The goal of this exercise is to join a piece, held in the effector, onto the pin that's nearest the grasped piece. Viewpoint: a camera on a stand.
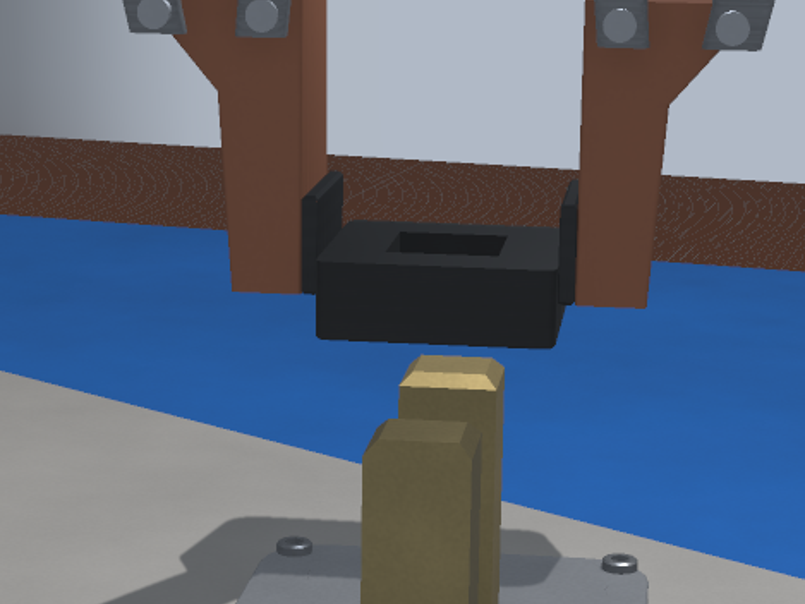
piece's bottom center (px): (446, 319)
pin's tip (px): (423, 430)
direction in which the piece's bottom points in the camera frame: [-0.02, 0.97, 0.22]
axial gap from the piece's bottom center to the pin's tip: 15.5 mm
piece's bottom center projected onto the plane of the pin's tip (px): (444, 421)

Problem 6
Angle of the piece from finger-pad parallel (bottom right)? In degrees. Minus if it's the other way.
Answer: 0.0

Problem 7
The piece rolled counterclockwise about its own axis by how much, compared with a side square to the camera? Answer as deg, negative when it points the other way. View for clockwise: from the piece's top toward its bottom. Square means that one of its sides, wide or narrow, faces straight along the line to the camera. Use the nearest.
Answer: -5.9

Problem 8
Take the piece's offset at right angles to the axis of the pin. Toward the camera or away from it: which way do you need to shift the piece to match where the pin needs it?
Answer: Toward

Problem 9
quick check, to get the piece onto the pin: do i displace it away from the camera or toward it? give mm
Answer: toward the camera, 5.4 mm
